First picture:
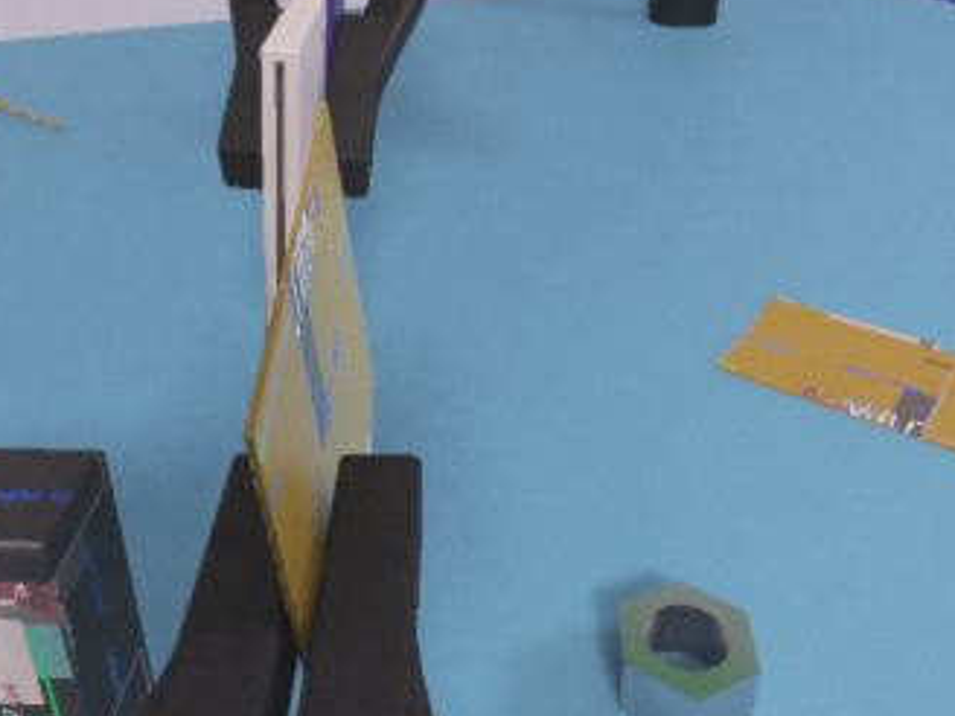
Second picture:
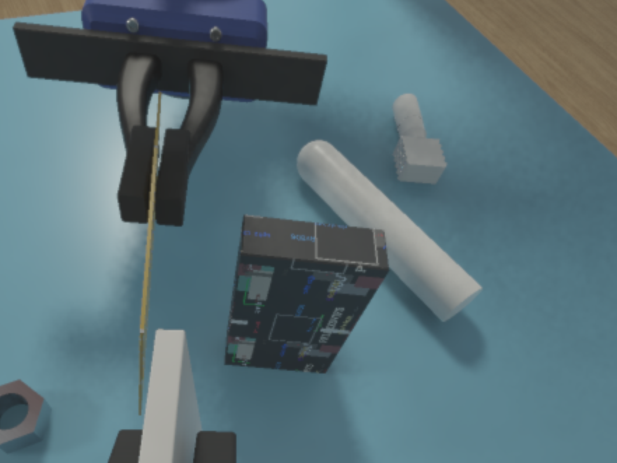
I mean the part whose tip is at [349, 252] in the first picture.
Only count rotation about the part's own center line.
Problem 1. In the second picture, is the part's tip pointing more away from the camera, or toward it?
Toward
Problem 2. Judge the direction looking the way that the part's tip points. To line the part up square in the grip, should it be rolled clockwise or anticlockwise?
Clockwise
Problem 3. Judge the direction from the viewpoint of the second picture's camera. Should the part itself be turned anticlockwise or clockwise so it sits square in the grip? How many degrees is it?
6.2° anticlockwise
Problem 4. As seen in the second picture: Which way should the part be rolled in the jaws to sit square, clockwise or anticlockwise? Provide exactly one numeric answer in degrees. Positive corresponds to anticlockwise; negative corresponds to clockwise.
6.2
